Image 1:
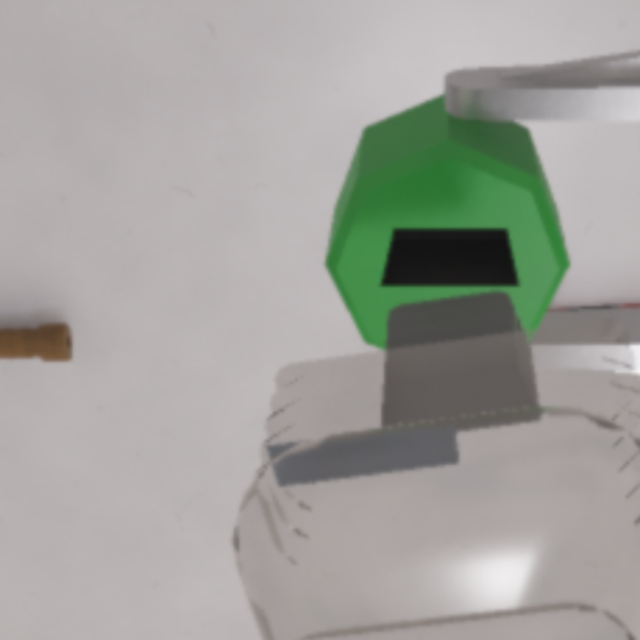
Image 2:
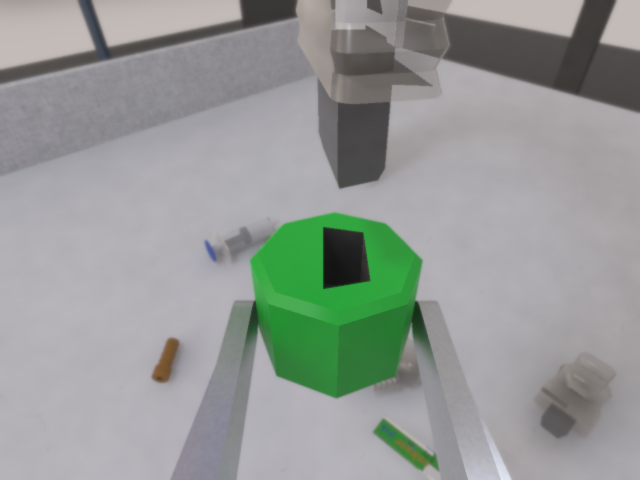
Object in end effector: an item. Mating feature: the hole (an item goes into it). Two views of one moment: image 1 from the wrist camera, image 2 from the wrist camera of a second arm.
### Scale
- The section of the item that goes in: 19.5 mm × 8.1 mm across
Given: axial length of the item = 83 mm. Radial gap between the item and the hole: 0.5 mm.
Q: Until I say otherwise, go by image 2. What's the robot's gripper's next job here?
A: Turn the item 9° clockwise, as seen from its rear end. Then push it straight in.
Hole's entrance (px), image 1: x=450, y=258
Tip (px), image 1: x=452, y=321
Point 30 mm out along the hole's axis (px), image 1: x=453, y=359
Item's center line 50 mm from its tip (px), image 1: x=460, y=567
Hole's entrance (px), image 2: x=344, y=254
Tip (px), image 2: x=349, y=165
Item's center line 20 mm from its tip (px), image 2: x=352, y=40
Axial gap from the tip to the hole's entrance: 20.1 mm
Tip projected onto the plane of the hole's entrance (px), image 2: x=345, y=254
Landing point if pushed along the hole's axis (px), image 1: x=450, y=257
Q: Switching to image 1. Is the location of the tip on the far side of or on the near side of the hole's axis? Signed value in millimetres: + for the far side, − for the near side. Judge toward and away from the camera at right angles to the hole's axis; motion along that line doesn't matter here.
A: -0.2
